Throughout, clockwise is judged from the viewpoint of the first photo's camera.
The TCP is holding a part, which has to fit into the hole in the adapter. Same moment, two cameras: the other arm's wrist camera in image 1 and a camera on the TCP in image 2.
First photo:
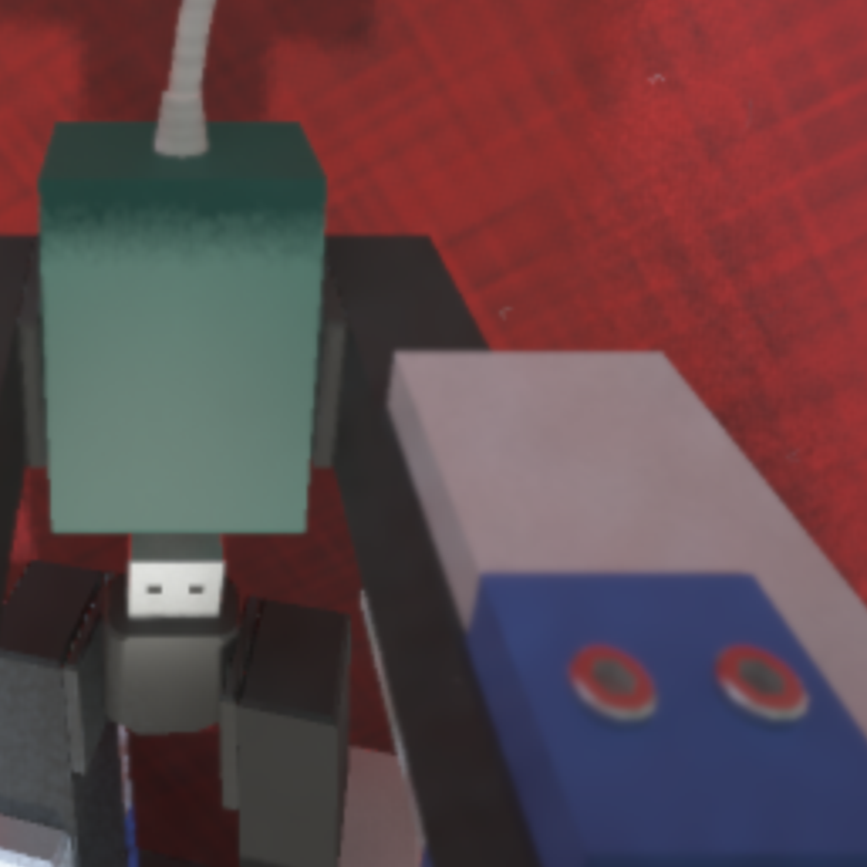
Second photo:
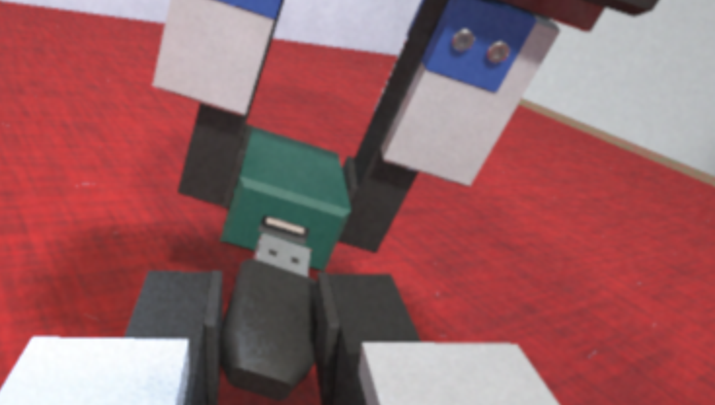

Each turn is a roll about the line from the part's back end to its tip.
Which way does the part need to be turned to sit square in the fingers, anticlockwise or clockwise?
clockwise
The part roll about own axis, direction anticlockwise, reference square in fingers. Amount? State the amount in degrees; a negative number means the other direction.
17
